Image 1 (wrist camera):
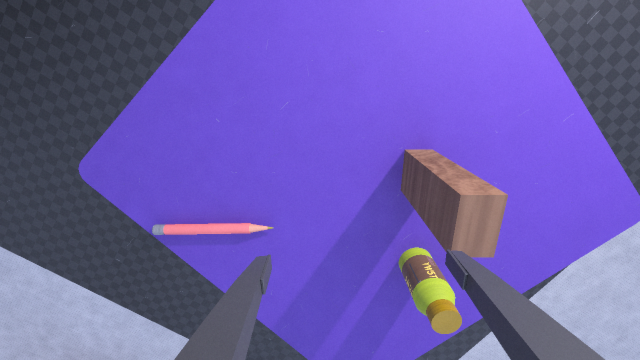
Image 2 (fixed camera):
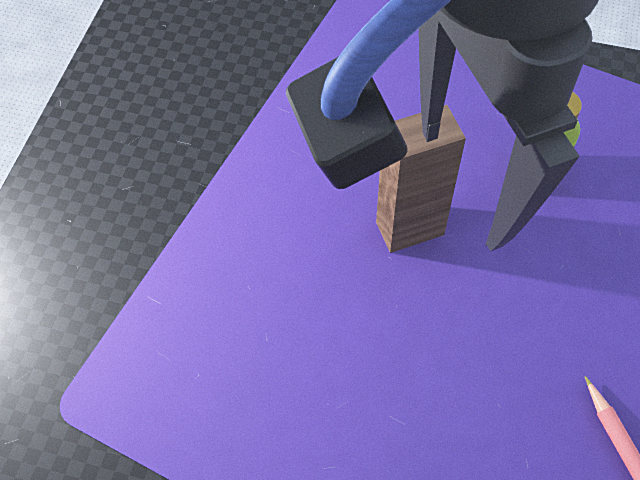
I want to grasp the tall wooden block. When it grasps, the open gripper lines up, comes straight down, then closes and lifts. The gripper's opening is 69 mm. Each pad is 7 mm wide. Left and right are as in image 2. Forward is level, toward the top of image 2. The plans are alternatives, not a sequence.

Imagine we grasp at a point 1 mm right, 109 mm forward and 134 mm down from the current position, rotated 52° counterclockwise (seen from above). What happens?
It slips out as the fingers close.

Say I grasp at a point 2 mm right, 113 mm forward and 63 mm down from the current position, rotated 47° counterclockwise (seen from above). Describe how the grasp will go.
The fingers miss it, and close on air.

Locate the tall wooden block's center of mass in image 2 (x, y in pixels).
(416, 184)

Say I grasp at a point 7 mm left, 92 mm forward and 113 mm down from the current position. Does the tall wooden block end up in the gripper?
Yes.

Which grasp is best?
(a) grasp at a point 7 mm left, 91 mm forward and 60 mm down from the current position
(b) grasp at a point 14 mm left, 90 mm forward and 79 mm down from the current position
(b)

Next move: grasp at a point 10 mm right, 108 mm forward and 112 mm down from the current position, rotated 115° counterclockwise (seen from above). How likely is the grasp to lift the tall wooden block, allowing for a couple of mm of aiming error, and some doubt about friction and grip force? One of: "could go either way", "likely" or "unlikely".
unlikely

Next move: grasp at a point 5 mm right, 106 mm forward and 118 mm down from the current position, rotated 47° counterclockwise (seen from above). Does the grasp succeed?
No.

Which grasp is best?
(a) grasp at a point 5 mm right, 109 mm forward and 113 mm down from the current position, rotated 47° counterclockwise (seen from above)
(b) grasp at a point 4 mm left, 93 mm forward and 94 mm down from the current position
(b)

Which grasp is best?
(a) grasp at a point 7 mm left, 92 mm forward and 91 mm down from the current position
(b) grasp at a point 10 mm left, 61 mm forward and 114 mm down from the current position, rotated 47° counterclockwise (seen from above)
(a)

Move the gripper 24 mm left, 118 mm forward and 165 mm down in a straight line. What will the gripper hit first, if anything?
The tall wooden block

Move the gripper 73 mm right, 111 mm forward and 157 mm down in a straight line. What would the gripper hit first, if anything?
The tall wooden block

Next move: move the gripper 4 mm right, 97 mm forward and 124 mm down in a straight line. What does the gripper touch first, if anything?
The tall wooden block
